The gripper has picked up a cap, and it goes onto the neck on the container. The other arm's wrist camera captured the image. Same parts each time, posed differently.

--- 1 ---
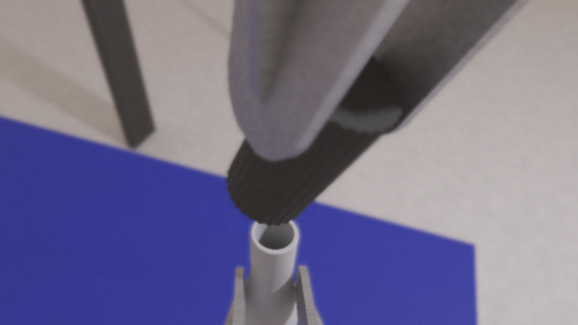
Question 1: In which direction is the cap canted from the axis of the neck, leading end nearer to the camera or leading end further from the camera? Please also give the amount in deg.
10° further
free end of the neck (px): (274,232)
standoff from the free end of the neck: 23.2 mm

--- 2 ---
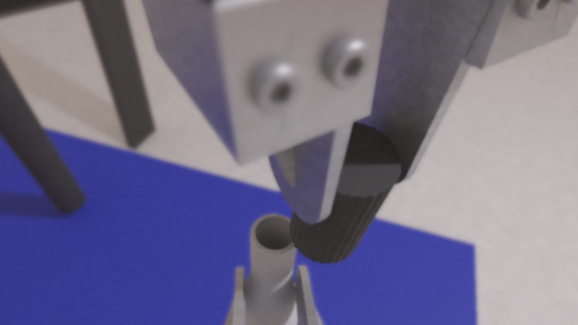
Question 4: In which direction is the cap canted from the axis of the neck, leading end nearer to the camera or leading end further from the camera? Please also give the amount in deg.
8° further
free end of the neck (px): (274,232)
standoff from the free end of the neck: 2.2 mm

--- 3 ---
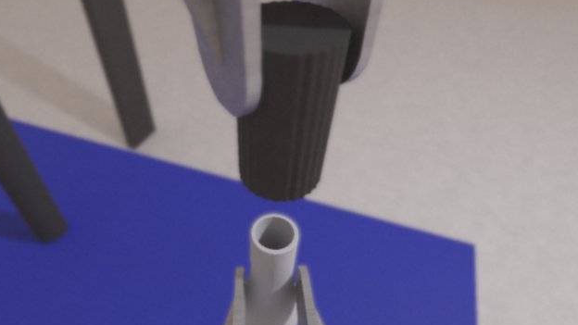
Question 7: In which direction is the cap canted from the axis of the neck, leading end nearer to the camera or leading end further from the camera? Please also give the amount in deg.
0°
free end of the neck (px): (274,232)
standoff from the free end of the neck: 23.9 mm

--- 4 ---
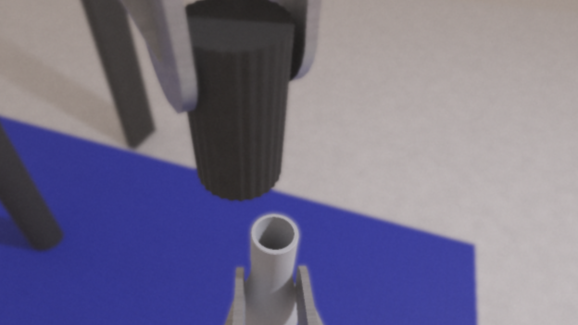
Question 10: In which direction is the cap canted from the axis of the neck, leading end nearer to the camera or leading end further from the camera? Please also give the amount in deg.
1° further
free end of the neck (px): (274,232)
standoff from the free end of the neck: 25.0 mm

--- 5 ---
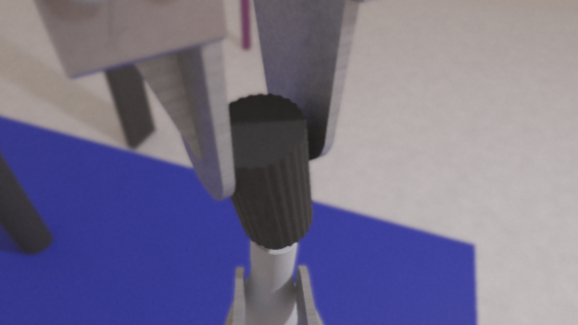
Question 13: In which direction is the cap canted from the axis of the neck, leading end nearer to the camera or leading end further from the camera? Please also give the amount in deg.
8° further
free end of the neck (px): (274,232)
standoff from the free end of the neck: 8.0 mm

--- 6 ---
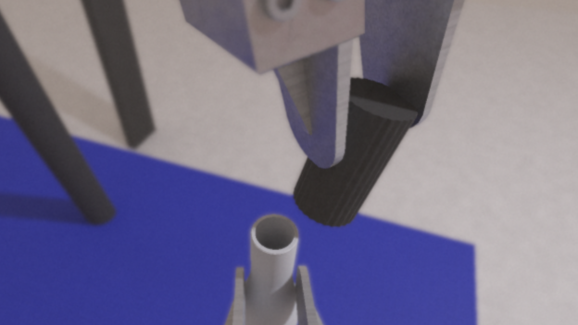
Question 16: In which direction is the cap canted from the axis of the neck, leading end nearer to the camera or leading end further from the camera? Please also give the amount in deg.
10° nearer
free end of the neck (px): (274,232)
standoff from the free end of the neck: 4.6 mm

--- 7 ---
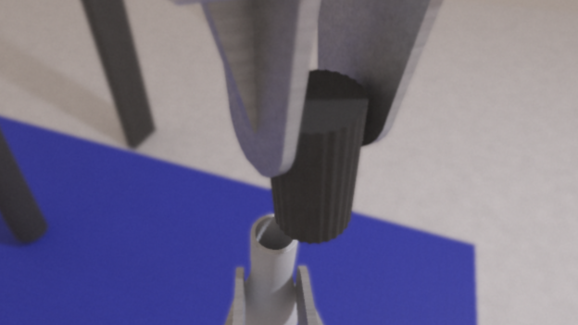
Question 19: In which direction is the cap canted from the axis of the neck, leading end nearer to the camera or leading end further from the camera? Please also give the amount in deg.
2° further
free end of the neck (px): (274,232)
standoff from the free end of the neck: 13.0 mm

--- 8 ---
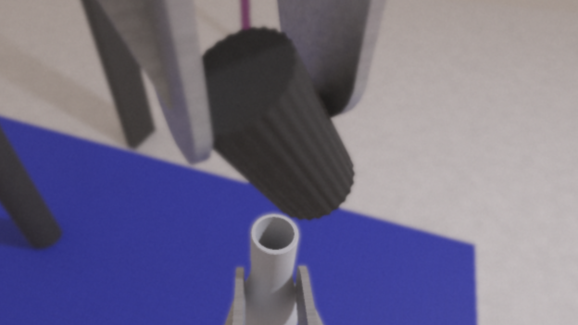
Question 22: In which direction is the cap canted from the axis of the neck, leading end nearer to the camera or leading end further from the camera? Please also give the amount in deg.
19° further
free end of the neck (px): (274,232)
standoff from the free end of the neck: 26.3 mm
